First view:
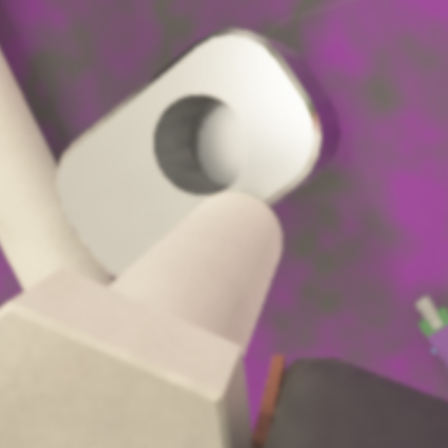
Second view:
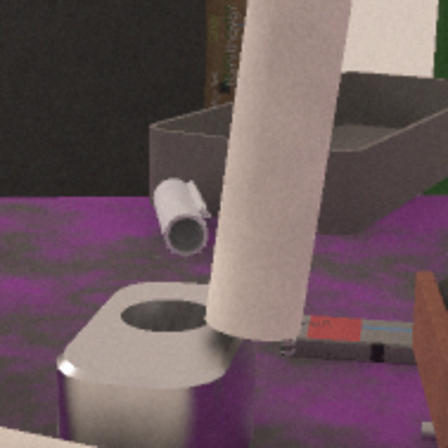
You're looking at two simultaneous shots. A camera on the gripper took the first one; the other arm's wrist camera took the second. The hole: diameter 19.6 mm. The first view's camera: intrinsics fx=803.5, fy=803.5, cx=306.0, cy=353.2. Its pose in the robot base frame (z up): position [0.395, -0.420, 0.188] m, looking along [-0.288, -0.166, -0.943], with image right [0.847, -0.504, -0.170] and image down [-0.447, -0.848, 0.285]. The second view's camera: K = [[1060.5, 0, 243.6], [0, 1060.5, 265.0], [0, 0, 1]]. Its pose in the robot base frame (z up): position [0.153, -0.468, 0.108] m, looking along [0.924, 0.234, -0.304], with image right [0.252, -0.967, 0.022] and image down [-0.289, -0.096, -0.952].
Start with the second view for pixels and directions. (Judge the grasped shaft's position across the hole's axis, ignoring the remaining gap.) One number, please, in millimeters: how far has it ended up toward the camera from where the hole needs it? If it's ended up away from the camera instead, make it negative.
+8.7 mm
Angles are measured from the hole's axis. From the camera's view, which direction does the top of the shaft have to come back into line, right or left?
Left
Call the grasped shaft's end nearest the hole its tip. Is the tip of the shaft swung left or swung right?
It's swung left.
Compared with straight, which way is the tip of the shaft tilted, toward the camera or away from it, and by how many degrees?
Toward the camera, 3°
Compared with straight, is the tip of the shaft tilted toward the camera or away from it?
The tip is tilted 3° toward the camera.
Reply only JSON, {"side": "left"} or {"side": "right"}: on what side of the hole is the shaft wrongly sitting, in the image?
{"side": "right"}
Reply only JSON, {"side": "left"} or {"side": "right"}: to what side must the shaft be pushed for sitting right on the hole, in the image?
{"side": "left"}
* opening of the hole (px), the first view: [200, 145]
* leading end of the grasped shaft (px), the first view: [234, 240]
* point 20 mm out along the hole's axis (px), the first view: [166, 150]
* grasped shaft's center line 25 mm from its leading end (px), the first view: [215, 268]
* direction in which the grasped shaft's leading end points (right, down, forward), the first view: [0.05, -0.33, 0.94]
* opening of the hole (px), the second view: [167, 315]
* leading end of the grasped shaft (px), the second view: [252, 324]
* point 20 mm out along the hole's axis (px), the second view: [167, 222]
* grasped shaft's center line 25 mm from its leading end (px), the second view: [270, 203]
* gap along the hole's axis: 1.4 mm
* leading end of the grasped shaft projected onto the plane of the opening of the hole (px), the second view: [252, 331]
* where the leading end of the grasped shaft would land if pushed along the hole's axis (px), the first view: [236, 239]
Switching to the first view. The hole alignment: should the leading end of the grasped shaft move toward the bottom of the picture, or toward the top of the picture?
up
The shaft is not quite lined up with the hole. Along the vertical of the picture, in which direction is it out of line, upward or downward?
Downward
